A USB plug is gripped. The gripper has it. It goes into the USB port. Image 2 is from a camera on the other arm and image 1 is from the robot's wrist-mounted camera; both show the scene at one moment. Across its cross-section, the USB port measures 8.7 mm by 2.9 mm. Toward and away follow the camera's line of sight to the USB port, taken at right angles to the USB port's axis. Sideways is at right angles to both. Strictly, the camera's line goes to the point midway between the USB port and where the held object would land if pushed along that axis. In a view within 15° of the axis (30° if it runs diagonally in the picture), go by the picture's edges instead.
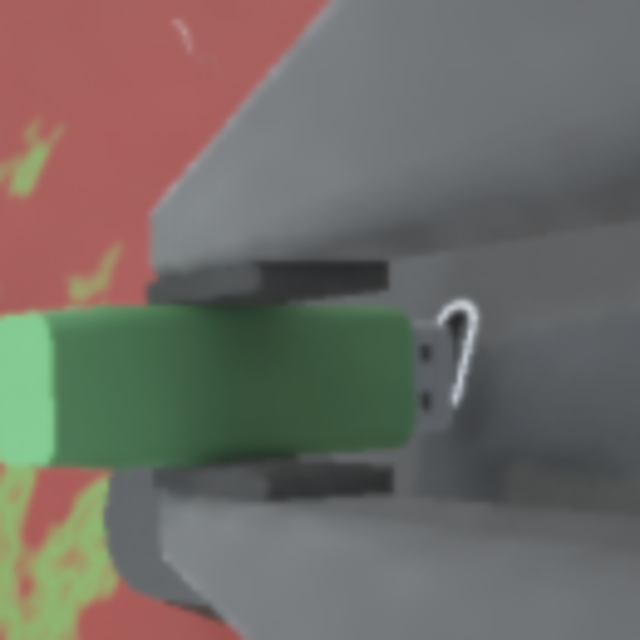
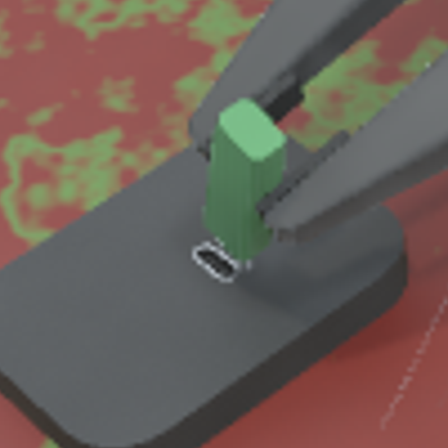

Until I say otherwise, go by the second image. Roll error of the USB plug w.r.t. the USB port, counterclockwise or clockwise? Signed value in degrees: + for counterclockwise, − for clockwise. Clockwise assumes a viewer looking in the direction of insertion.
0
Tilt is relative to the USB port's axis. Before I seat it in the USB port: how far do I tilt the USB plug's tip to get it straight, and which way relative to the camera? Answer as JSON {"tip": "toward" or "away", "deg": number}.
{"tip": "toward", "deg": 19}
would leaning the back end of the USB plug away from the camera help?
yes
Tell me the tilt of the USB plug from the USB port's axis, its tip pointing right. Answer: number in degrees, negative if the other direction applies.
-9
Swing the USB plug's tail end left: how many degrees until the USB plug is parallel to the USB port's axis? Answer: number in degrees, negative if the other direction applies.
9
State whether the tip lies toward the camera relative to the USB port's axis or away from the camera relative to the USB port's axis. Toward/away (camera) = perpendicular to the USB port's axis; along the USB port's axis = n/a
toward
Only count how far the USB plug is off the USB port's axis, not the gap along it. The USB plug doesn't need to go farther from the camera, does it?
Yes, it does.
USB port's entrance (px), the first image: (448, 358)
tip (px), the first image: (442, 376)
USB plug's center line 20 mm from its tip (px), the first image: (253, 382)
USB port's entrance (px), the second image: (216, 262)
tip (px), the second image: (234, 251)
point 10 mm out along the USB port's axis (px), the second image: (206, 219)
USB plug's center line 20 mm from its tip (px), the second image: (242, 193)
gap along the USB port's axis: 2.8 mm
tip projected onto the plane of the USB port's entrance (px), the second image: (236, 263)
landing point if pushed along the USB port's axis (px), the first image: (463, 388)
